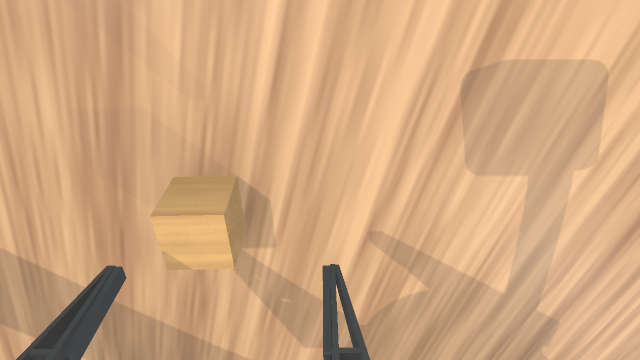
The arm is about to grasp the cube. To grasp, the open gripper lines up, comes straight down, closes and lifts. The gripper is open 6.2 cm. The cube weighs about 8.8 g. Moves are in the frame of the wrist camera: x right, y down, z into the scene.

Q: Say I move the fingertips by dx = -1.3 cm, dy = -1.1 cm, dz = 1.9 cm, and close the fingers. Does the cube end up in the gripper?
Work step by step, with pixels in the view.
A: Open fingertips: (115, 229) and (287, 228)
Their height above the table: 1.7 cm
Way in: clear.
The fingers overlap it by 0.8 cm from their tips.
Width at the pads: 2.4 cm
Once gripped, the pads press on it head-on.
Weight: about 8.8 g
Center of mass: (203, 221), 0.0 cm horizontally from the middle of where it's gripped
The pads can hold that.
Answer: Yes.

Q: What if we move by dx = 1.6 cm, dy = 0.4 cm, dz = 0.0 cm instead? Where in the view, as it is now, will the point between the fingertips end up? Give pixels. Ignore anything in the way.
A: (273, 284)

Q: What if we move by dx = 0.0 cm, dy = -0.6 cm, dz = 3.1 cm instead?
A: (243, 238)

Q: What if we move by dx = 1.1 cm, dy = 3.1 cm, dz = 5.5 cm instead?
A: (277, 310)

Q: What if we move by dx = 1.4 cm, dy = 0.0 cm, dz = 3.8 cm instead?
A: (279, 249)

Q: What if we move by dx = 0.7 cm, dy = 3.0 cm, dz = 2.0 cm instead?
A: (256, 341)

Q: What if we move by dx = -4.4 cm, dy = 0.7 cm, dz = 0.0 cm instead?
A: (82, 292)
